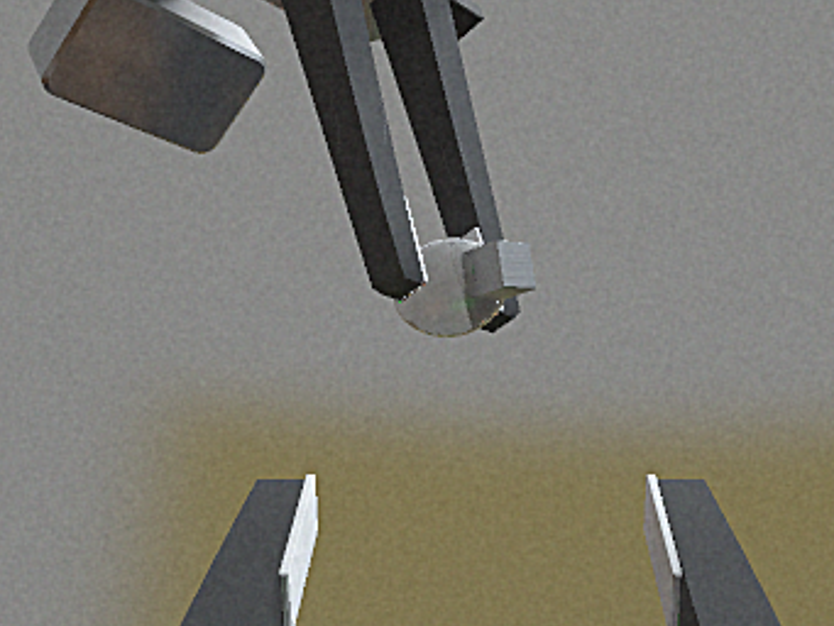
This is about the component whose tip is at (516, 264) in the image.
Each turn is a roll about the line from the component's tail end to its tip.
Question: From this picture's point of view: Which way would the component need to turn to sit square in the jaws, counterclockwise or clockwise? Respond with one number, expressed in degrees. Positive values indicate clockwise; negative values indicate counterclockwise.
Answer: +12.0
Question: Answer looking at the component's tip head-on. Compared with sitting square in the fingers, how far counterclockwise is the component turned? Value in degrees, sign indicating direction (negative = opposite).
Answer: +12.0
